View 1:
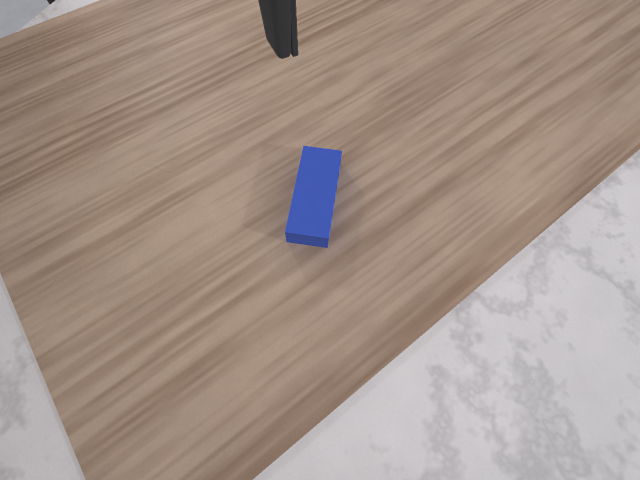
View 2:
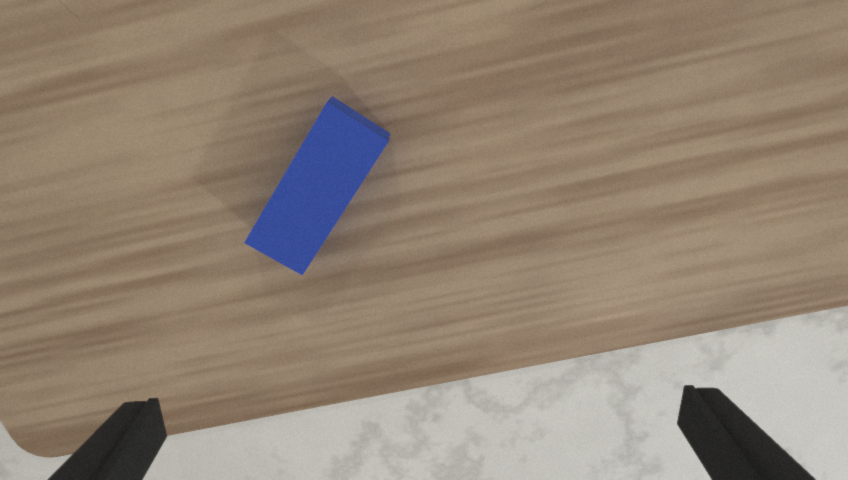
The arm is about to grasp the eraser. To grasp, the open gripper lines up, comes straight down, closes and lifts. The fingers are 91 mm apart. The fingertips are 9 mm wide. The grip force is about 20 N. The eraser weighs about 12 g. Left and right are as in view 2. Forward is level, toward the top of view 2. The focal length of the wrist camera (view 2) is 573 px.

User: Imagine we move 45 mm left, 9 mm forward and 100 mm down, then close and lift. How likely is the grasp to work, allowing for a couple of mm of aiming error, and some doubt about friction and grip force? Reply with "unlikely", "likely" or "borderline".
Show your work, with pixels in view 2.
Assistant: Open fingertips: (144, 194) and (420, 188)
Their height above the table: 6 mm
Way in: clear.
The fingers overlap it by 6 mm from their tips.
Width at the pads: 28 mm
Once gripped, the pads press on it about 15° from head-on.
Weight: about 12 g
Center of mass: (316, 188), 1 mm horizontally from the middle of where it's gripped
The pads can hold that.
Answer: likely

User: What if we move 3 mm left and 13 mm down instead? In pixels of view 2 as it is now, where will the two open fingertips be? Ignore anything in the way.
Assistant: (172, 373) and (634, 362)

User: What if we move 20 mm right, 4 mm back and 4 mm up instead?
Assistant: (273, 446) and (797, 433)
